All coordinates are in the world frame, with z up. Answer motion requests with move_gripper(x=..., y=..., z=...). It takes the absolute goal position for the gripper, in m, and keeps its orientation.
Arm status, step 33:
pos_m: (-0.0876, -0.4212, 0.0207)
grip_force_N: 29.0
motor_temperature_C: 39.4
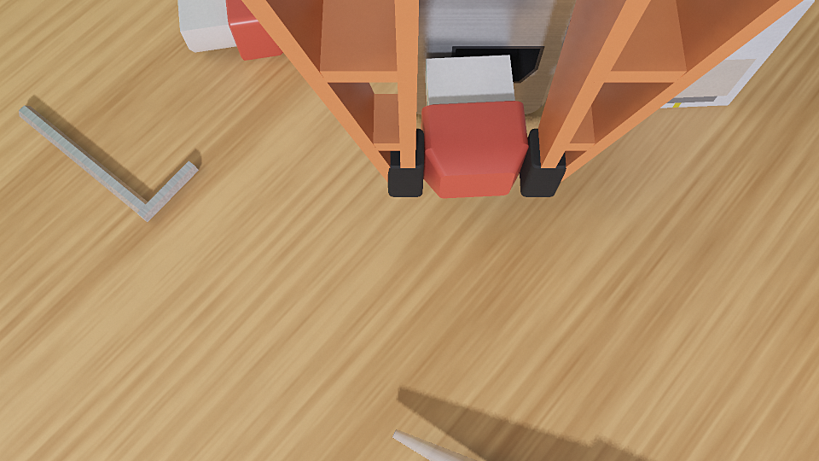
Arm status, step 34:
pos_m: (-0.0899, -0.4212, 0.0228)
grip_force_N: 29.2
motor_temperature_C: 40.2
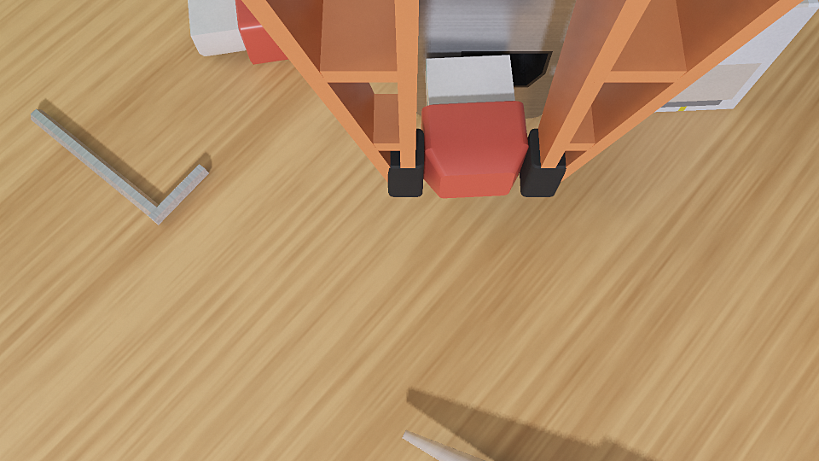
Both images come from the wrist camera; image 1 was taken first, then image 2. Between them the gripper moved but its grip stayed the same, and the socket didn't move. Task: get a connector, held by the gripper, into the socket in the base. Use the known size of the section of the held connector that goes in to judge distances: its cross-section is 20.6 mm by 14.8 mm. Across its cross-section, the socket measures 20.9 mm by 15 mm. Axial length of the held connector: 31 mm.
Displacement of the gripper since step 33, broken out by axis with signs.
(-0.0023, 0.0000, 0.0021)
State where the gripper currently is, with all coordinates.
(-0.0899, -0.4212, 0.0228)
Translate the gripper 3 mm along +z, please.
move_gripper(x=-0.0899, y=-0.4212, z=0.0258)
